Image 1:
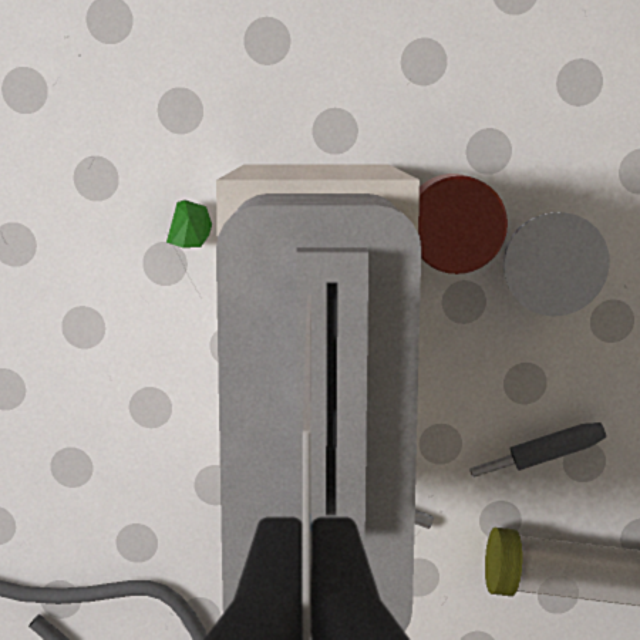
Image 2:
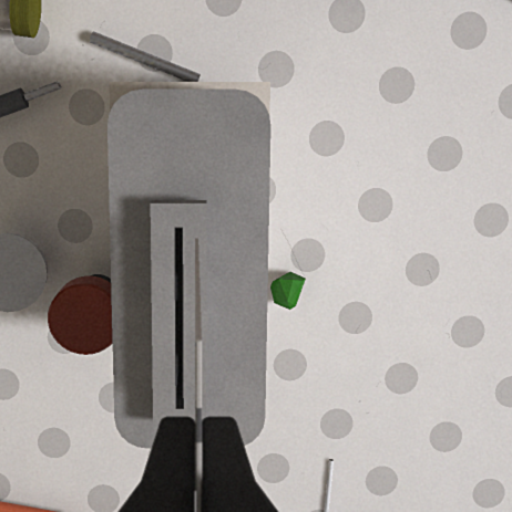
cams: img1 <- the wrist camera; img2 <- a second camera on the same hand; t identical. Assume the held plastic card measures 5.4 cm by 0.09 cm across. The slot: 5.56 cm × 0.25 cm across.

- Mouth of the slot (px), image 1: (331, 401)
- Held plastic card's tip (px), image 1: (309, 417)
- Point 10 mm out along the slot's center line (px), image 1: (332, 415)
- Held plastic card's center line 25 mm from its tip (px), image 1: (308, 459)
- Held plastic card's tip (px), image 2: (196, 333)
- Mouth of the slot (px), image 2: (179, 320)
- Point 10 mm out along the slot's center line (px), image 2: (178, 330)
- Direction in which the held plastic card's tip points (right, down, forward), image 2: [-0.01, -0.19, 0.98]
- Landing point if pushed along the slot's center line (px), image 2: (196, 321)
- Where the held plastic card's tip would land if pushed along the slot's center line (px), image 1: (309, 400)
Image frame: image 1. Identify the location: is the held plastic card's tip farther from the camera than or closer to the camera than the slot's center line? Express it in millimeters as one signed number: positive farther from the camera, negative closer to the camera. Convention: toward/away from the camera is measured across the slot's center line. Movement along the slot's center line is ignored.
-0.4
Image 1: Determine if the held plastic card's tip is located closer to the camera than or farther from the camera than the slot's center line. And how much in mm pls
0.4 mm closer
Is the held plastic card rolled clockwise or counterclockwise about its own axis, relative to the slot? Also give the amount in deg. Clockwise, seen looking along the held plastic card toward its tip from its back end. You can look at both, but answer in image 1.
0°
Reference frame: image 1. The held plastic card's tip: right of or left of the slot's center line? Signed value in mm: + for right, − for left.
-5.1
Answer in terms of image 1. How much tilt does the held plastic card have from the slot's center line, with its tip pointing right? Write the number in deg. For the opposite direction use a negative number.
0
